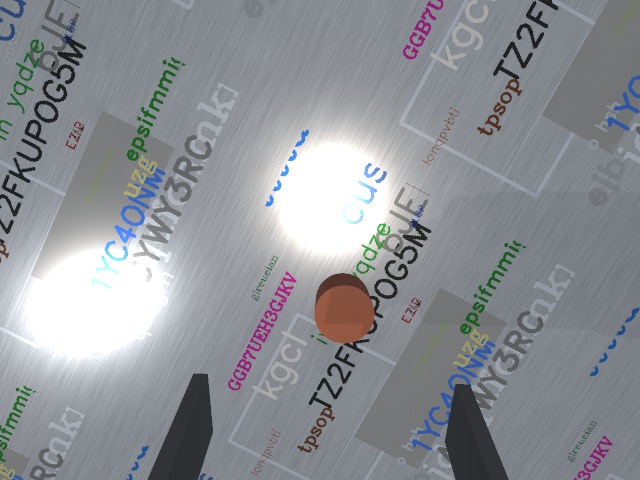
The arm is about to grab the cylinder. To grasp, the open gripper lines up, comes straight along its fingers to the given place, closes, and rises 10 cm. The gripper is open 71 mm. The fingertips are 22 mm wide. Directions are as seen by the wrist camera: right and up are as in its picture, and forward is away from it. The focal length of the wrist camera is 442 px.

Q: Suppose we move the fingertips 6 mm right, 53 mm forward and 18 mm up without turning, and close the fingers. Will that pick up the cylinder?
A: No.

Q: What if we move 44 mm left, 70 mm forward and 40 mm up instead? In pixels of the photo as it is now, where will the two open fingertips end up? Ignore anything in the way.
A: (154, 259) and (308, 264)

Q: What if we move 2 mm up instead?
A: (211, 393) and (449, 403)

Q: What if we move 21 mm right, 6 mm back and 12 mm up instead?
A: (279, 366) and (529, 376)

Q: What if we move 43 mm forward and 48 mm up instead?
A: (238, 240) and (417, 247)
